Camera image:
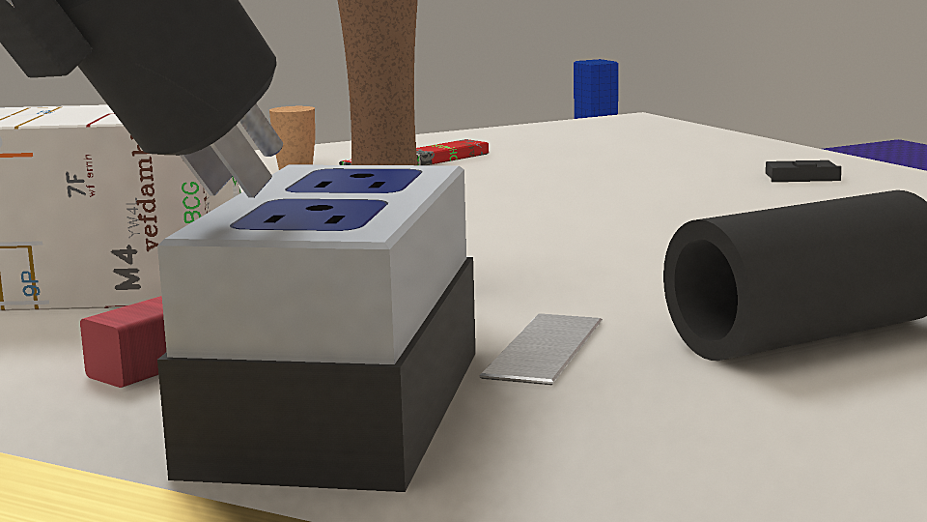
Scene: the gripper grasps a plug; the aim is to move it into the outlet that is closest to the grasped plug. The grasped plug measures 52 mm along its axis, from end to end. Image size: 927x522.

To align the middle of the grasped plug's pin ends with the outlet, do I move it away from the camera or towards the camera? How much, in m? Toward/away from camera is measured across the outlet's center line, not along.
Away, 0.0037 m
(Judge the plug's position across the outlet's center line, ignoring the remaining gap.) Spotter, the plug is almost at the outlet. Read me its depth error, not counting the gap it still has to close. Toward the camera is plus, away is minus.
+3.7 mm
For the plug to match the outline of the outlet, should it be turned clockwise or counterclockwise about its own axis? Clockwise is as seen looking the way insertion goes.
Counterclockwise
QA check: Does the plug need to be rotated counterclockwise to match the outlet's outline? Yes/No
Yes
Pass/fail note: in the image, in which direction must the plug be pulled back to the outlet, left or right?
Right
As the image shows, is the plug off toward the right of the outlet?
No
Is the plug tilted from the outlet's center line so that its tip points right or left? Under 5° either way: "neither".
Right
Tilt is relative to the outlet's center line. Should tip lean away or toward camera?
toward
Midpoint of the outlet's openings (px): (311, 213)
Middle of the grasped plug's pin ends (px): (257, 170)
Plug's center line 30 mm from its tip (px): (171, 50)
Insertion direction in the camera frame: [0.03, 0.97, 0.25]
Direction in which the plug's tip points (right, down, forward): [0.45, 0.71, 0.55]
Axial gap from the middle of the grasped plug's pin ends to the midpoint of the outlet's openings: 0.0104 m
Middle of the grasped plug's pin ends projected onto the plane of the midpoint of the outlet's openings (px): (260, 220)
